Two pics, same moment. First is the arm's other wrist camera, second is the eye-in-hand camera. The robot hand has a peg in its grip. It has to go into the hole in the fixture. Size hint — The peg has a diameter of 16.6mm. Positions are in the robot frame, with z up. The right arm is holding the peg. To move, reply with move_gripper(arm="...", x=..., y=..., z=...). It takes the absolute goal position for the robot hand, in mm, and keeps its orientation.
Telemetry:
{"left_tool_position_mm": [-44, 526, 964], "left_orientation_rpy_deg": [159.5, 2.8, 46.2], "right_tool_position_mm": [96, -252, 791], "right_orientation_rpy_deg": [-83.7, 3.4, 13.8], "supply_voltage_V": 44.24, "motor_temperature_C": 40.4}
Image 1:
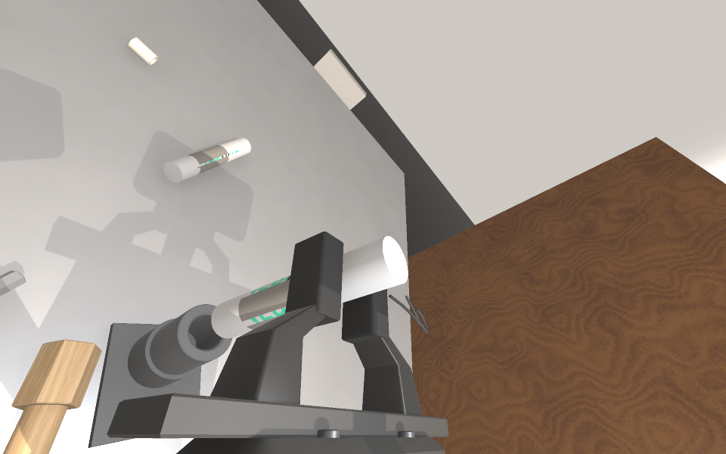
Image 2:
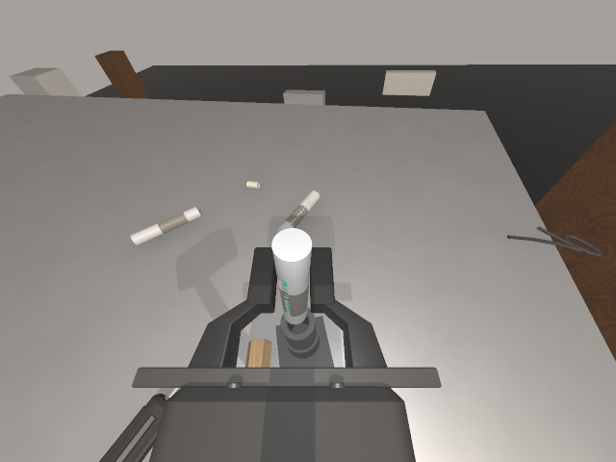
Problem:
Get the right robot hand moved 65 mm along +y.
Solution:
move_gripper(arm="right", x=96, y=-187, z=791)
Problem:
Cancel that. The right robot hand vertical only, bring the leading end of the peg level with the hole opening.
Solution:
move_gripper(arm="right", x=96, y=-252, z=773)
